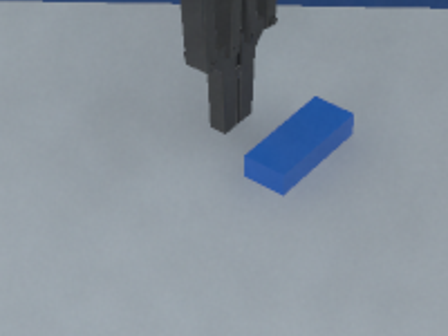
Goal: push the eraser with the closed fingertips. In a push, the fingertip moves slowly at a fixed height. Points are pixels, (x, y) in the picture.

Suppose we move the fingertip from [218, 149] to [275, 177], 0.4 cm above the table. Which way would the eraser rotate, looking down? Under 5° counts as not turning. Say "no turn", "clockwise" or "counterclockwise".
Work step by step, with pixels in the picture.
In the picture, it goes mostly right.
The center of mass is at [299, 144].
The push's line passes below the center of mass.
Pushing right, below the center of mass, turns it counterclockwise.
Answer: counterclockwise
